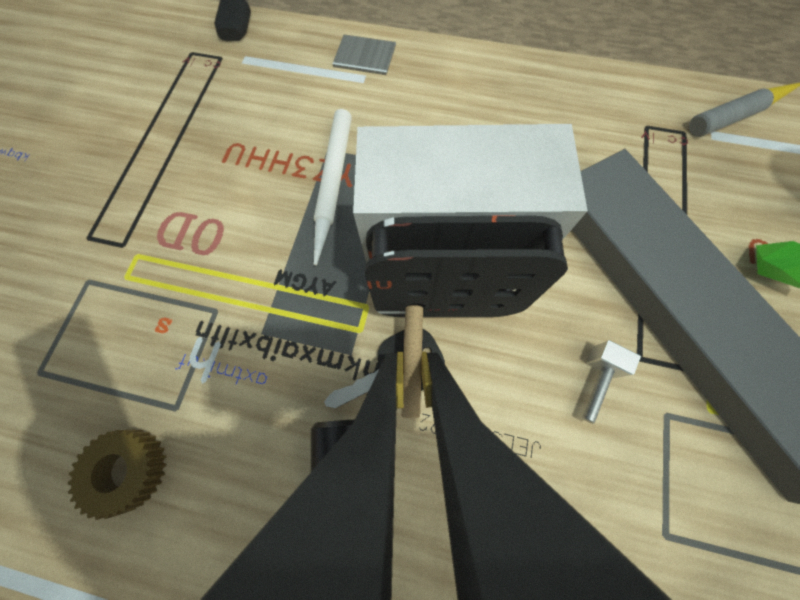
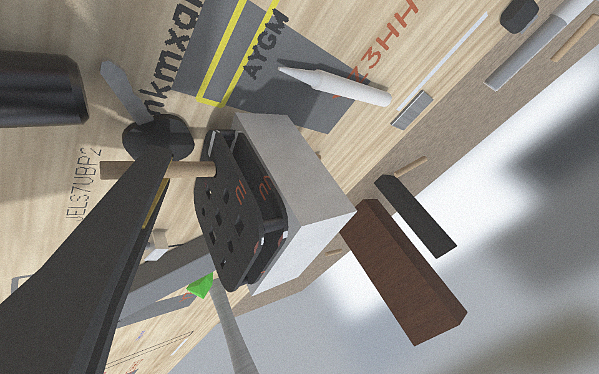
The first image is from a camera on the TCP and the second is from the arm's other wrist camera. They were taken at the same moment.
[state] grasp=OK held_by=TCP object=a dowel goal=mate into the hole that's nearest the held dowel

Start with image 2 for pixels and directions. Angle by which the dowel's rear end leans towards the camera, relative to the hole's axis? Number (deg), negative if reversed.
-1
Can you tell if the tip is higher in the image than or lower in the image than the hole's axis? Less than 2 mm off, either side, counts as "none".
none
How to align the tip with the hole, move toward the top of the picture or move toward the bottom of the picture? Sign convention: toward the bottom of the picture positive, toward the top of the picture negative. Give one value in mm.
+0.6
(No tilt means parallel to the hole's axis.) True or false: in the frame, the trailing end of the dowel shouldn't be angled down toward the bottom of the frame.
False
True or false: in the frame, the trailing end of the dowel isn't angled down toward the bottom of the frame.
True
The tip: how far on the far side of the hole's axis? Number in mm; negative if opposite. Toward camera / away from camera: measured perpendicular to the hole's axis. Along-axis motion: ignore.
-0.6
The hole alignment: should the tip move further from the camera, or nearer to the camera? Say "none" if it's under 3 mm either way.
none
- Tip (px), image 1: (414, 307)
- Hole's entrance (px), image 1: (416, 306)
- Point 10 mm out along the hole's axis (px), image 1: (416, 331)
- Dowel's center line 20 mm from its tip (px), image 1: (412, 358)
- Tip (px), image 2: (213, 169)
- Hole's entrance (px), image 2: (214, 170)
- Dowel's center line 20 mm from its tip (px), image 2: (165, 169)
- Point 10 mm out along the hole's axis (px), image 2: (191, 172)
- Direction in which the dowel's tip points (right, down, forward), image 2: [0.80, -0.04, 0.60]
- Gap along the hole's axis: 0.4 mm
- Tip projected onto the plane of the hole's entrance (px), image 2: (214, 169)
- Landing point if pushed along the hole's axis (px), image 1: (414, 306)
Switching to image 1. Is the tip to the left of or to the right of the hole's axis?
Left
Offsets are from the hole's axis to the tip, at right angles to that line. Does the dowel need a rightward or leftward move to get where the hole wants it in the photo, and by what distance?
Rightward, 0.8 mm
